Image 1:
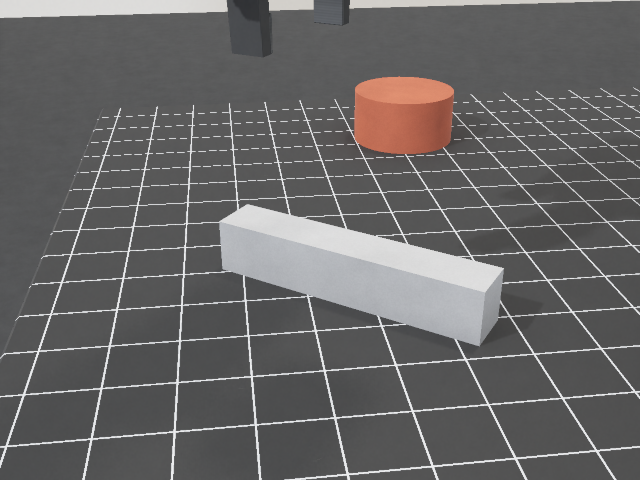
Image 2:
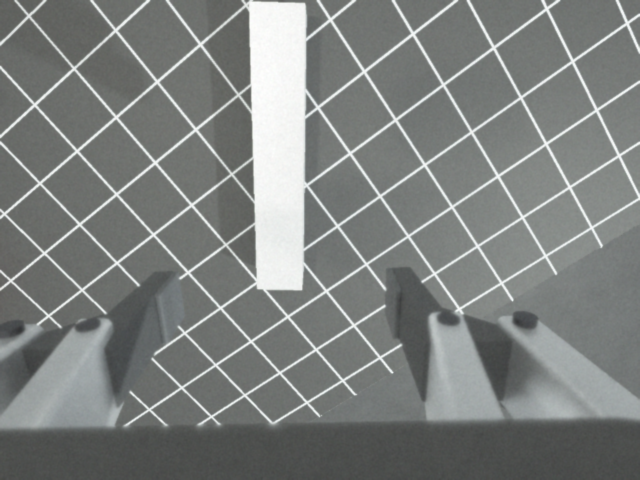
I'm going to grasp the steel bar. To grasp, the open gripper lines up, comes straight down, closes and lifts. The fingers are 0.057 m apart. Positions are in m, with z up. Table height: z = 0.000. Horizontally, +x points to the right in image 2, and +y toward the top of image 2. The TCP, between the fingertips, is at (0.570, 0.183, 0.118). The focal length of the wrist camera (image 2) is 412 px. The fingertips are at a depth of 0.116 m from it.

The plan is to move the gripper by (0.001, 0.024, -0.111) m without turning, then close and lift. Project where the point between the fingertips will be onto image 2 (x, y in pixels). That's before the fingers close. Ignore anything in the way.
(301, 155)

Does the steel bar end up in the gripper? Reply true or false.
true
